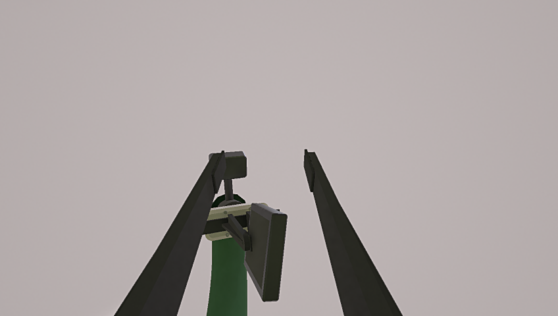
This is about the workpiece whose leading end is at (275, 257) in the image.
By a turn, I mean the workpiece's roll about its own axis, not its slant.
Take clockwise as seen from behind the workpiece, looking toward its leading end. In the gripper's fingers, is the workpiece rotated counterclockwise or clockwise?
counterclockwise
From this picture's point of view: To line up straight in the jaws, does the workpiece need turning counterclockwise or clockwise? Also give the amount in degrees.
12.8° counterclockwise
